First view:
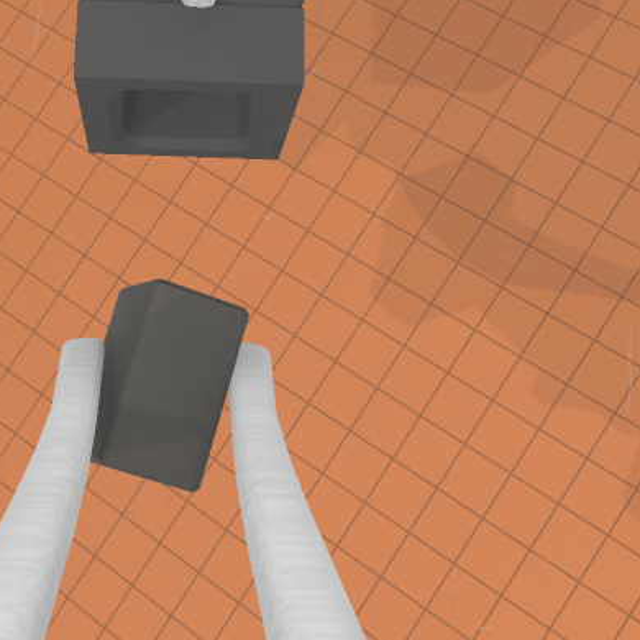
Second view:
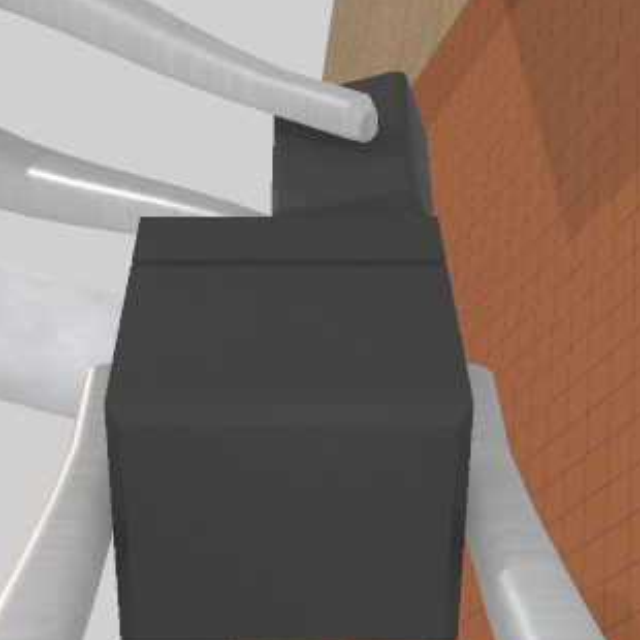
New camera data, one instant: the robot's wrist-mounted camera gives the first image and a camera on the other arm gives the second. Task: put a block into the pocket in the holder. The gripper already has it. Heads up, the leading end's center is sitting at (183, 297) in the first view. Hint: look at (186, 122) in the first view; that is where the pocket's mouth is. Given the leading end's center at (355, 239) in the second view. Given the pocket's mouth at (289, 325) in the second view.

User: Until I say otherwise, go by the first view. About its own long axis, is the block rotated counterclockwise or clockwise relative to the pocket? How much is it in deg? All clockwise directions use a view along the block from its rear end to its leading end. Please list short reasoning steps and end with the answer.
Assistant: Across its leading end, its midline runs from (141, 283) to (225, 312)
Matched to the pocket, that would run from (139, 284) to (228, 311)
So it's rolled about 18° clockwise
Final answer: Clockwise, 18°
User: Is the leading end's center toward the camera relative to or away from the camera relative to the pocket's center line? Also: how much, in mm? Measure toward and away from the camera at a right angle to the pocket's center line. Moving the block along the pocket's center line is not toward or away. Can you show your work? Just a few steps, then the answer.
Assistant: The first view: leading end at (183, 297), pocket at (186, 122)
The second view: leading end at (355, 239), pocket at (289, 325)
Let g be the gap along the axis, d the offset away from the first view's camera, and s the offset to the right in the first view
s ≈ 0.5 mm
In the first view it looks 27.2 mm out along the axis: 0.95 g + 0.31 d = 27.2
In the second view it looks 9.6 mm across the axis (right is positive): 1.0 d - 0.01 s = 9.6
Solving: g = 25.5 mm, d = 9.6 mm
Final answer: Away, 9.6 mm
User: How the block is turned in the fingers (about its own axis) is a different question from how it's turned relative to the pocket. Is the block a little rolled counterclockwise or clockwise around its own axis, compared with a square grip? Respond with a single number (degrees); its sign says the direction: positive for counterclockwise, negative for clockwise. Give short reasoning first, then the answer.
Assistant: Across its leading end, its midline runs from (141, 283) to (225, 312)
Square in the fingers, that would run from (139, 284) to (228, 311)
So it's rolled about 18° clockwise
Final answer: -18
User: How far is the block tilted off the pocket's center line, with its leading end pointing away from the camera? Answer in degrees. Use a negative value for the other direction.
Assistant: 0
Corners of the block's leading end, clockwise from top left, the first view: (124, 287), (159, 278), (248, 309), (204, 315)
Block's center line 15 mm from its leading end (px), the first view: (155, 390)
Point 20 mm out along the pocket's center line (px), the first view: (182, 250)
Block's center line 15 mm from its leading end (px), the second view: (352, 173)
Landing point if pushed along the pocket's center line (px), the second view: (362, 329)
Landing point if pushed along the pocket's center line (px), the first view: (188, 141)
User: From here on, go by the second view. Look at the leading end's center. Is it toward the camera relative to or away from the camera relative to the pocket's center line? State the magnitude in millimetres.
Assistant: Away, 1.0 mm
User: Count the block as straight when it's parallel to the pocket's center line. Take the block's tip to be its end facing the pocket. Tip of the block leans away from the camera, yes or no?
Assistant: Yes
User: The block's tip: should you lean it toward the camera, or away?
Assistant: toward
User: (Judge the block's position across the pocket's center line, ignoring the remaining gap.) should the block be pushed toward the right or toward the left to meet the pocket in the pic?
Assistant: toward the left
